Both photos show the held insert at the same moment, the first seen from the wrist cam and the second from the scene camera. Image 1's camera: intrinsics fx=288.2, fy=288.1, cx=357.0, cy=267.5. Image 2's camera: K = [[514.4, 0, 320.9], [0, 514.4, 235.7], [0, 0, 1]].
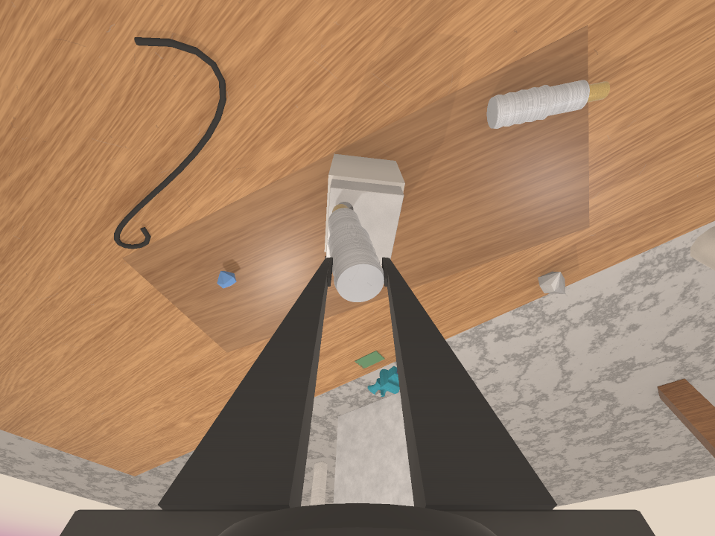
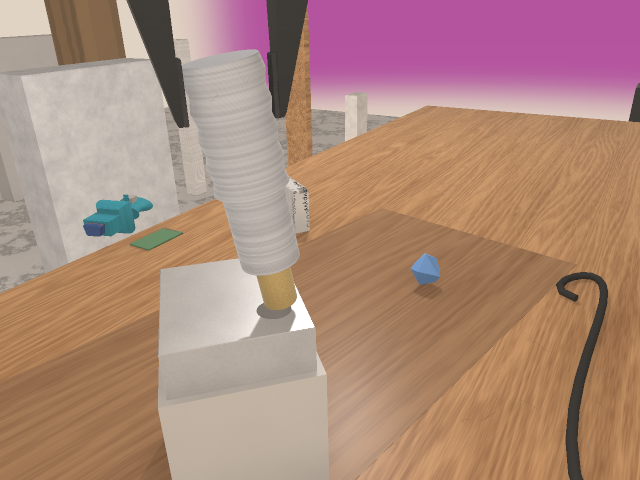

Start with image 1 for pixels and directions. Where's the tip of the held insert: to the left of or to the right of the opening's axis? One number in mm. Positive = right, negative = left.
-3.1
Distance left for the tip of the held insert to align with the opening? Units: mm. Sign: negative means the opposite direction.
-3.1
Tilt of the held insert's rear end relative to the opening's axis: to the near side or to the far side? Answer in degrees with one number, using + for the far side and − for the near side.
-1
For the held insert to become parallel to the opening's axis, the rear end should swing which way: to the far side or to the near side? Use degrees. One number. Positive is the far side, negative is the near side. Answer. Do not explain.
+1
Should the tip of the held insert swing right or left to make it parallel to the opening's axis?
Right
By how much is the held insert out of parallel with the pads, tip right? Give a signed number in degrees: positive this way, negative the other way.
-9
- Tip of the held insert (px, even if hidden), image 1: (340, 211)
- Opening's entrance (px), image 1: (344, 210)
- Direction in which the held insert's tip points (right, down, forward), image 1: [-0.16, -0.56, 0.81]
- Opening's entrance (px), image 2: (274, 309)
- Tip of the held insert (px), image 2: (280, 300)
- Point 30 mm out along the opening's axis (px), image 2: (269, 242)
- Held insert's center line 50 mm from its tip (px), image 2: (252, 188)
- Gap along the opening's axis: 3.5 mm
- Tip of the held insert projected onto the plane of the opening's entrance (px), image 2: (281, 307)
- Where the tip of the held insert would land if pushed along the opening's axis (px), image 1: (340, 210)
